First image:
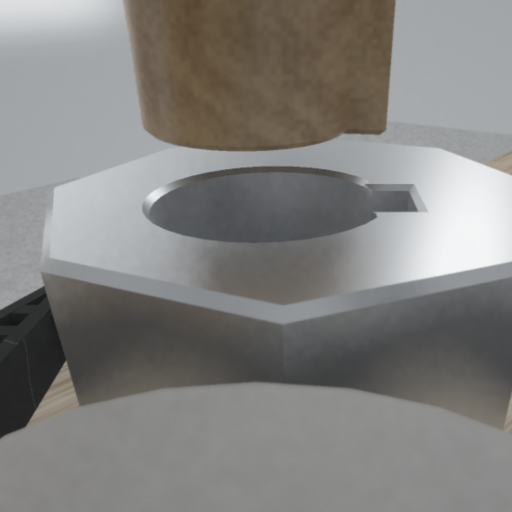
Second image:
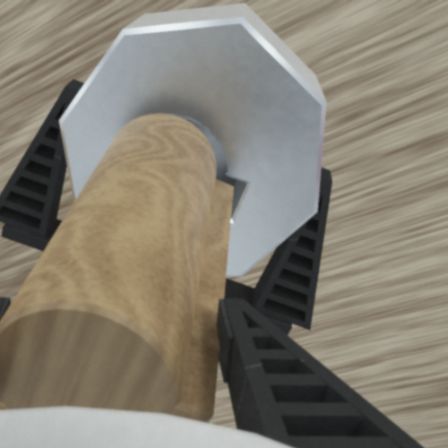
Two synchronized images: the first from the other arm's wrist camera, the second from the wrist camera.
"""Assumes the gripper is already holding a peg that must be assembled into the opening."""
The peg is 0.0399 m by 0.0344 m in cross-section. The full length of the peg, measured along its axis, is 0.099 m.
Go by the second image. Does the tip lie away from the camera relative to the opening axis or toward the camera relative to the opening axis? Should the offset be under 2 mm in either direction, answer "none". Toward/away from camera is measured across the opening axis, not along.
Toward
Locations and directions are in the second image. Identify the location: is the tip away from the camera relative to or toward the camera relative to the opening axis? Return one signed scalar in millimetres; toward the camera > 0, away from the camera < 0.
+5.5
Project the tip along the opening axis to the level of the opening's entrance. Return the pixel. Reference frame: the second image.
[165, 158]
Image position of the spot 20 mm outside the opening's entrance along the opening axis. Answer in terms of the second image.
[159, 200]
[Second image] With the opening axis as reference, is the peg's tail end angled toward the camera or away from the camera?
Away
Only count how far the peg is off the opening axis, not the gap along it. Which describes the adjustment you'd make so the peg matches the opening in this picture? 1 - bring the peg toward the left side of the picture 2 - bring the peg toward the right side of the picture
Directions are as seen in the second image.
2
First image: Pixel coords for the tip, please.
[249, 125]
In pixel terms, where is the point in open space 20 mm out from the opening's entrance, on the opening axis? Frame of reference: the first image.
[260, 67]
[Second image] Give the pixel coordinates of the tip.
[160, 169]
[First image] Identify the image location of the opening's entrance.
[267, 196]
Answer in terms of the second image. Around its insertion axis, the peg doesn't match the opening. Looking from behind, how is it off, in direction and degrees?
Clockwise by 4°
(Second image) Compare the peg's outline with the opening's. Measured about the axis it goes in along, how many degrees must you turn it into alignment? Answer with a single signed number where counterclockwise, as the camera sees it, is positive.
+4 degrees
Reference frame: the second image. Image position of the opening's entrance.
[168, 177]
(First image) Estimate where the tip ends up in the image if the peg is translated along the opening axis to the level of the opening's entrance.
[253, 187]
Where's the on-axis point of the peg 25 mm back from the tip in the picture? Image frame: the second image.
[148, 203]
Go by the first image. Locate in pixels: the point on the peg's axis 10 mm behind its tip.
[245, 60]
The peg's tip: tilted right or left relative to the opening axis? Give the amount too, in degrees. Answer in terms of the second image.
Left, 1°
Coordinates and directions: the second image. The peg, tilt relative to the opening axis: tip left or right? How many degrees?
Left, 1°
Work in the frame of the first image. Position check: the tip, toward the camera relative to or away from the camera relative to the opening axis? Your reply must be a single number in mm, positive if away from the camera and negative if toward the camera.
+6.0
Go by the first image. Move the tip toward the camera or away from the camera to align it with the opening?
Toward
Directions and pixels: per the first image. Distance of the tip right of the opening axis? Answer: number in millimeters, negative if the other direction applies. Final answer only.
-2.3
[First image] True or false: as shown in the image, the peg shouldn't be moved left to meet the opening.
True
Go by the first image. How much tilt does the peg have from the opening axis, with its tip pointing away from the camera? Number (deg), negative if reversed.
+2
